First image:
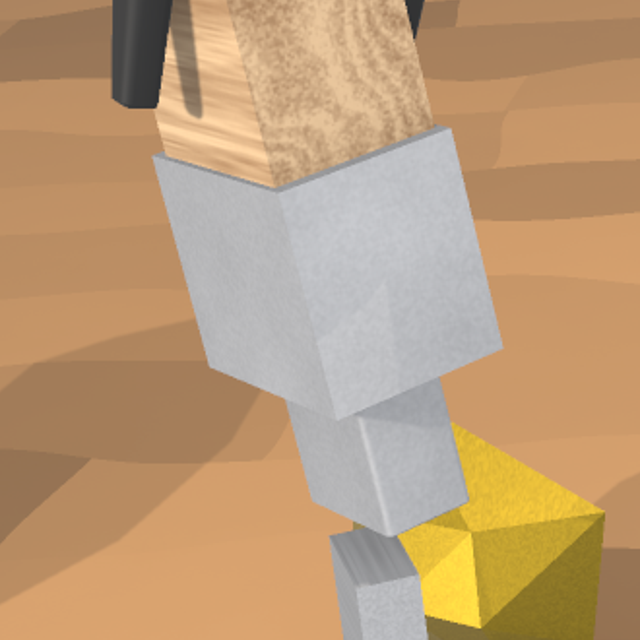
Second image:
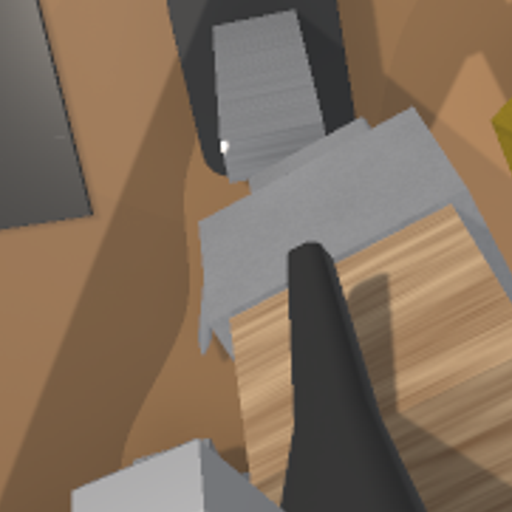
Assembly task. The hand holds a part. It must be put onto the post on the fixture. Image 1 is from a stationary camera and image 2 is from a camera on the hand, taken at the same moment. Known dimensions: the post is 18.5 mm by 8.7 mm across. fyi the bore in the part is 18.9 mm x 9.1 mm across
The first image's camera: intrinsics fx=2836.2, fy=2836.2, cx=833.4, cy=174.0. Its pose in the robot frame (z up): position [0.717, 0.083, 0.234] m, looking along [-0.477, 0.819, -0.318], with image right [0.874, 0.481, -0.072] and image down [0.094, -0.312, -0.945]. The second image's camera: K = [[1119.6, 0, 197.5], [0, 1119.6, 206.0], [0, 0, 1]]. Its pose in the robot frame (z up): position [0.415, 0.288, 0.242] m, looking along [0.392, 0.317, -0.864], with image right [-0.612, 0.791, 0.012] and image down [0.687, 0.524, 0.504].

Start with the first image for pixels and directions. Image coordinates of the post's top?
(373, 554)
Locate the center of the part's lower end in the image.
(390, 501)
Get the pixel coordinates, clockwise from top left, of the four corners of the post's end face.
(328, 535), (389, 522), (419, 574), (356, 588)
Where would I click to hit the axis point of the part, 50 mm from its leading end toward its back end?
(305, 168)
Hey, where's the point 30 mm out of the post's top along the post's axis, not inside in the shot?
(345, 354)
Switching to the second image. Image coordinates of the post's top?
(275, 152)
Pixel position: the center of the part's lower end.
(322, 177)
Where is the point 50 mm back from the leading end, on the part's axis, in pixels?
(373, 317)
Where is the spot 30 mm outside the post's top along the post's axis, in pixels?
(289, 241)
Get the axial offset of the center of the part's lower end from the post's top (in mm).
4.0 mm
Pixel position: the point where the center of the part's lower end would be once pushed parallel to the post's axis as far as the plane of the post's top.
(319, 166)
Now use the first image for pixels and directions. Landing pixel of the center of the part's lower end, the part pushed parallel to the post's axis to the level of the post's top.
(393, 527)
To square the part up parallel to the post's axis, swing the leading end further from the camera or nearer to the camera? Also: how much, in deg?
further, 2°
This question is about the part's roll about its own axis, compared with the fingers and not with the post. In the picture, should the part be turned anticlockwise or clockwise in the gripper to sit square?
anticlockwise
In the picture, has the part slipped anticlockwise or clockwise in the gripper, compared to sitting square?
clockwise
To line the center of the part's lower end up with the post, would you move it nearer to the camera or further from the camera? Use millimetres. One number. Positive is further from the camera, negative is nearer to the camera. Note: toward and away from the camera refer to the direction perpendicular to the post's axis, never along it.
-7.9
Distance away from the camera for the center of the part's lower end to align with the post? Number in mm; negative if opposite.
-7.9
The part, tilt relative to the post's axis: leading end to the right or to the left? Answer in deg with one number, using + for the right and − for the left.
+6
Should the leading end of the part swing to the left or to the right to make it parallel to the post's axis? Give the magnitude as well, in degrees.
left, 6°
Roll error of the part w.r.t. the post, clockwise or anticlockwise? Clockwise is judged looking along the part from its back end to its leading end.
anticlockwise
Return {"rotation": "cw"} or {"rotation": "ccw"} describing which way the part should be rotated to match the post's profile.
{"rotation": "cw"}
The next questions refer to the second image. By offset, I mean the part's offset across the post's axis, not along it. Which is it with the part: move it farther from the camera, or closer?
Move it closer to the camera, 4.5 mm.
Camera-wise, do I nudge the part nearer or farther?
nearer
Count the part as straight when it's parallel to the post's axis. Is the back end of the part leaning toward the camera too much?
Yes
